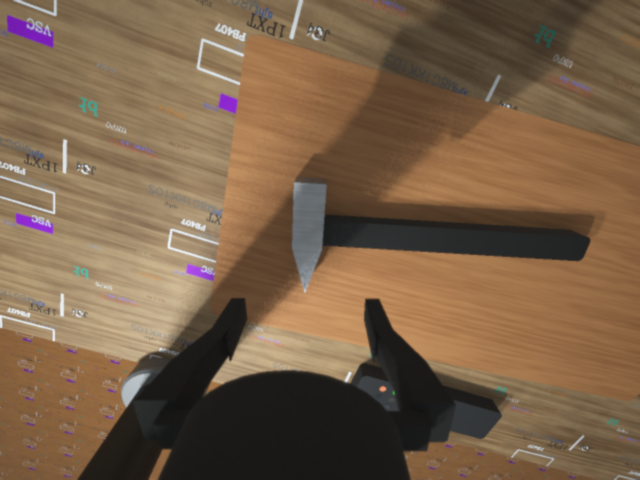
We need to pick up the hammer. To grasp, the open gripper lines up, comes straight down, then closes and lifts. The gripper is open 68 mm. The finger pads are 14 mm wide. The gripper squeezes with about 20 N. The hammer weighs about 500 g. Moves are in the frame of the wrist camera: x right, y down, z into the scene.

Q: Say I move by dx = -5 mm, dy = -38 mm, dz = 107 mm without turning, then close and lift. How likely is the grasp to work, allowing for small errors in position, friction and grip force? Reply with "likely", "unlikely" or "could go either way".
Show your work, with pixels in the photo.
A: Open fingertips: [269, 241] and [341, 241]
Their height above the table: 6 mm
Way in: a finger hits the hammer at [343, 246].
Answer: unlikely

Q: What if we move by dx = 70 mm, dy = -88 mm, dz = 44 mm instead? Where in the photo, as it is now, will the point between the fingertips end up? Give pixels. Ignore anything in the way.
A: [403, 173]

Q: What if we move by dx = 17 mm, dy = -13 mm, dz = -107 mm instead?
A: [360, 367]
